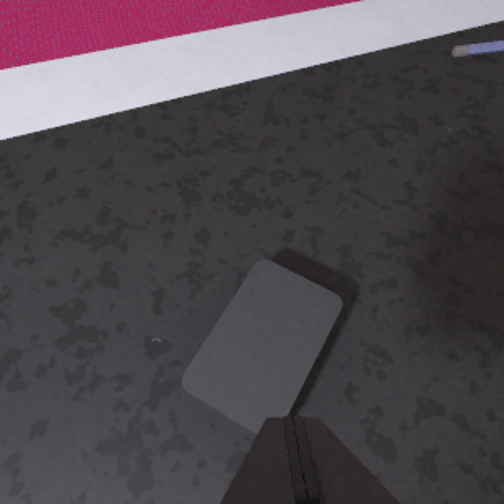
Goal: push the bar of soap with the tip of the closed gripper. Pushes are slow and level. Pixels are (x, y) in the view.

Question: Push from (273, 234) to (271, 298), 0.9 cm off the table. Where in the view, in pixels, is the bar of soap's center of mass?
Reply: (265, 347)

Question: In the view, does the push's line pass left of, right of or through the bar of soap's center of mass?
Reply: Through it

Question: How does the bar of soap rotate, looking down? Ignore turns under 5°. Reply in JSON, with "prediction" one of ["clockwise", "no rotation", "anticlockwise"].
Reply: {"prediction": "no rotation"}
